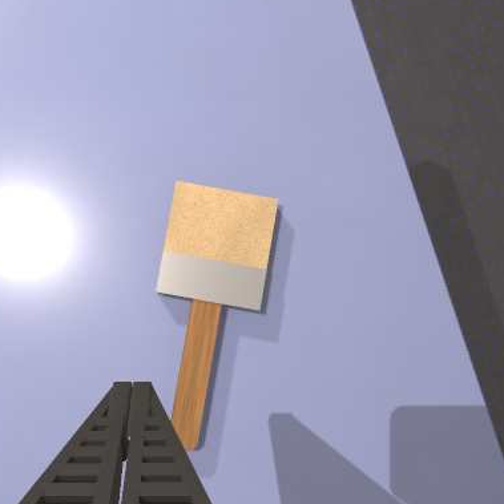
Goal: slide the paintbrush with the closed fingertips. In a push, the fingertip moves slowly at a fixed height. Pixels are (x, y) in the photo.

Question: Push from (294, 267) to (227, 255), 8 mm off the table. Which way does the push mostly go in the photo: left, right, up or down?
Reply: left

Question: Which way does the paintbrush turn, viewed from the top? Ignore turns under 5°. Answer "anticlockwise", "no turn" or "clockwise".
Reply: anticlockwise
